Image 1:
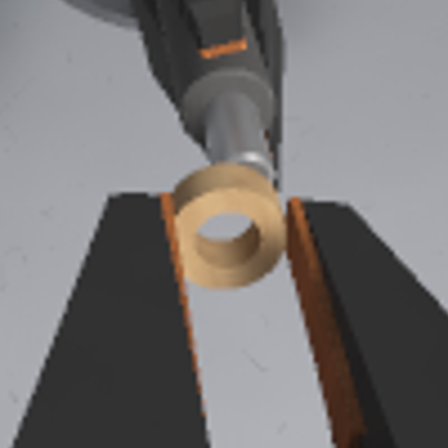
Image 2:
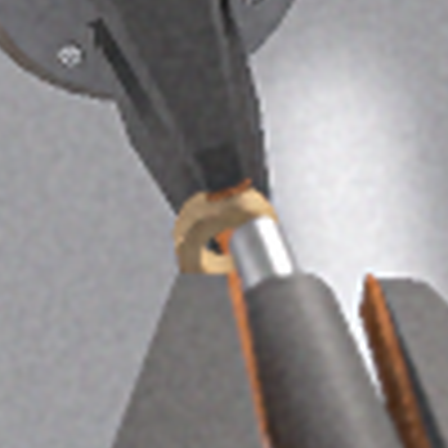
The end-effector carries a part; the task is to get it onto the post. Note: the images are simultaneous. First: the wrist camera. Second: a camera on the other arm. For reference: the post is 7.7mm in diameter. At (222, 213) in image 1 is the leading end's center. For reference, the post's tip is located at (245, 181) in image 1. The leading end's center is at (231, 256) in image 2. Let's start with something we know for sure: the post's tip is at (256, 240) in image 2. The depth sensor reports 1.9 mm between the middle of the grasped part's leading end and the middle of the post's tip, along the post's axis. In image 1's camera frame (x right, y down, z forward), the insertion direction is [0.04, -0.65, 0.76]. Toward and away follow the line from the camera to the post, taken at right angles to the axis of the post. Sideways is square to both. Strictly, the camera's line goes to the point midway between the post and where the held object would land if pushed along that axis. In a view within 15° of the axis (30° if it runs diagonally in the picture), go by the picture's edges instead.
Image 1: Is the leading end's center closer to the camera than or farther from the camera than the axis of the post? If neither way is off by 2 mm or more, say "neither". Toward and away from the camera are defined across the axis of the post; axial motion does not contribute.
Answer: farther

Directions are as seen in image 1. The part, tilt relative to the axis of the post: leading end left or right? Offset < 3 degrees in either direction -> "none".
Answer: none

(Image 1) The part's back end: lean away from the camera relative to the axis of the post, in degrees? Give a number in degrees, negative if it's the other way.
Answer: -5

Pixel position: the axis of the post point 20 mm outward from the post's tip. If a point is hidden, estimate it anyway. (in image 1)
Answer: (270, 287)

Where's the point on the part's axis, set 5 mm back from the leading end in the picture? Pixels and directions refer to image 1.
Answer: (226, 235)

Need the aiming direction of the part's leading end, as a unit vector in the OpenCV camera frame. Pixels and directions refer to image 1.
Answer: [0.08, -0.58, 0.81]

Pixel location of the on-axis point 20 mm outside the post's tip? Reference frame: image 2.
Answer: (225, 163)

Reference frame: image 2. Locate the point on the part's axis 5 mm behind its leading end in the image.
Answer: (227, 235)

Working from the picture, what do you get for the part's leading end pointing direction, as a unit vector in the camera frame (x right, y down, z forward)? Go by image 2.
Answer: [-0.01, 0.63, -0.78]

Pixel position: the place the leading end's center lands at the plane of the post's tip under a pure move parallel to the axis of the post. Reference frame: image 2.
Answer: (234, 264)

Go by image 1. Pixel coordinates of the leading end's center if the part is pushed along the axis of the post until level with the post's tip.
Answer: (220, 203)

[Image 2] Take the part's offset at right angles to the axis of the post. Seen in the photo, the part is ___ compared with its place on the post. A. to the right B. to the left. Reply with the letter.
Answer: B

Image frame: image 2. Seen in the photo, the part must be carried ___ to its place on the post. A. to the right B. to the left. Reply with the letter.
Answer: A
